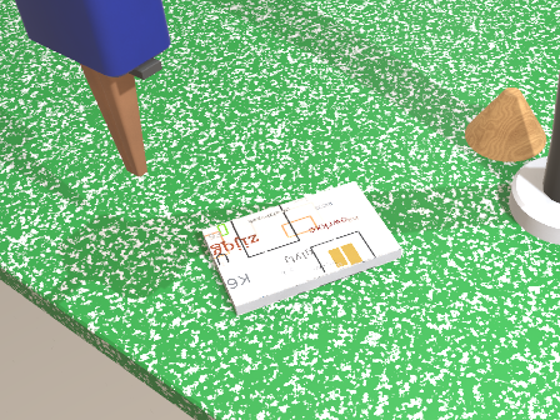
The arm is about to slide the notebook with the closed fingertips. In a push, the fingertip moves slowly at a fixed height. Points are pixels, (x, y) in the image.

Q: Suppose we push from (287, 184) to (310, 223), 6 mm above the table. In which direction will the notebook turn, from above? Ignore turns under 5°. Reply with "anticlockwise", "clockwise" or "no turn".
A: clockwise
